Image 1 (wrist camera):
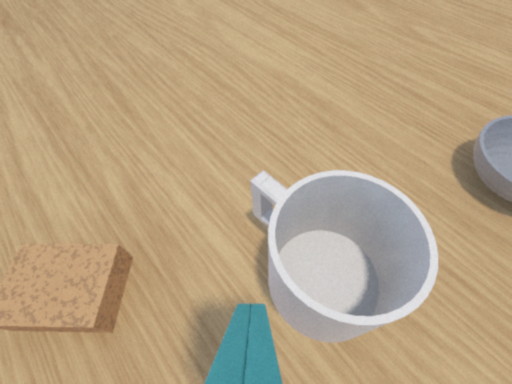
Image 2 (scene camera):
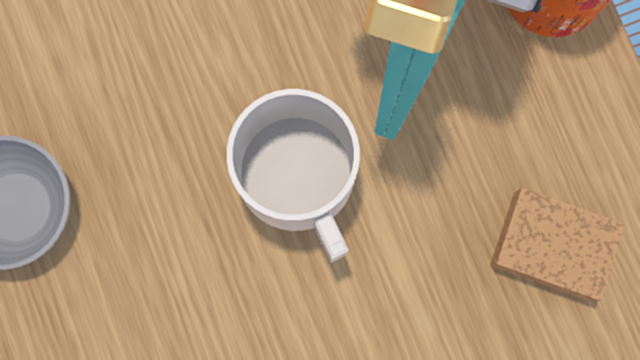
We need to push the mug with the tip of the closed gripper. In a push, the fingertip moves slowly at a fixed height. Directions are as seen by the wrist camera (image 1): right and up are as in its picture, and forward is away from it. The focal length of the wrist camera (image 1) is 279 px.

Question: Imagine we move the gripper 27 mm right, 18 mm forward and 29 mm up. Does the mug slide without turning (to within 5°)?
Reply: No

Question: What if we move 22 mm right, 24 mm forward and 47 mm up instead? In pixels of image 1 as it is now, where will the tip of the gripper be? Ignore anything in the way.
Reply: (289, 210)
